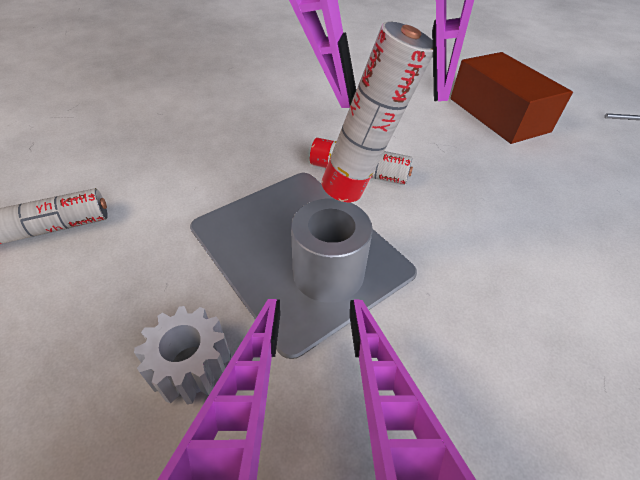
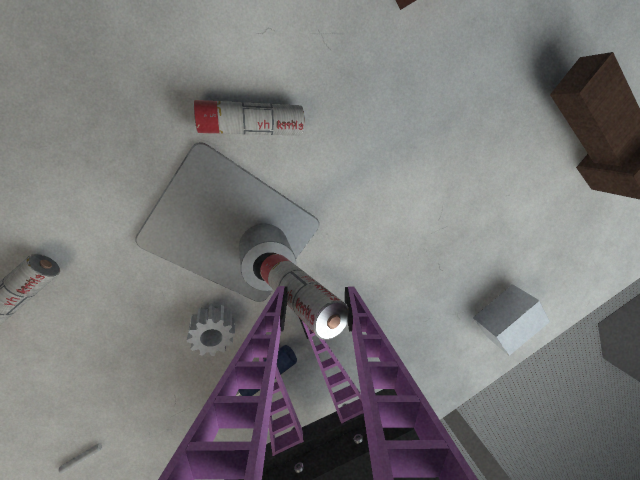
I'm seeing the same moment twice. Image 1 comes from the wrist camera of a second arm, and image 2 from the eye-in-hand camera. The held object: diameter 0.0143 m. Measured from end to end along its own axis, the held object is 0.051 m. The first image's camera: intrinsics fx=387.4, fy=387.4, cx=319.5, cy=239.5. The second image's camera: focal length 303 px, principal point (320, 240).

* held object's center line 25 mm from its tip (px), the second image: (298, 290)
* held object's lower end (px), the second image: (274, 268)
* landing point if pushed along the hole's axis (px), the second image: (271, 257)
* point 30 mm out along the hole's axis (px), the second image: (277, 299)
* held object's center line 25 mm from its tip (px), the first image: (370, 123)
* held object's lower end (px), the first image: (341, 187)
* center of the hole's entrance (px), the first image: (331, 225)
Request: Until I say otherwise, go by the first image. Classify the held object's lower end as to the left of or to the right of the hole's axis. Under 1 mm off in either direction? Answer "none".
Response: right
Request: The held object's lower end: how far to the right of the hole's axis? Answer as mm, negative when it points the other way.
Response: 2
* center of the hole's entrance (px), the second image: (269, 267)
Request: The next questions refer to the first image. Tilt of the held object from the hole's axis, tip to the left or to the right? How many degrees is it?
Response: 15° left
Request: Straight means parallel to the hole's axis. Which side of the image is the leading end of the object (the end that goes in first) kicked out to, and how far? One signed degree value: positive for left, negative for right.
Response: 15°
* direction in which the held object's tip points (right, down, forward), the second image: [-0.51, -0.27, 0.82]
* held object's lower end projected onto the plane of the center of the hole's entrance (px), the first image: (339, 215)
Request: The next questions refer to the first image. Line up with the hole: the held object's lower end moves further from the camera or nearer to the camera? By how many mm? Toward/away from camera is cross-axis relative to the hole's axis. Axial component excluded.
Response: 5 mm nearer
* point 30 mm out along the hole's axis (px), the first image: (336, 152)
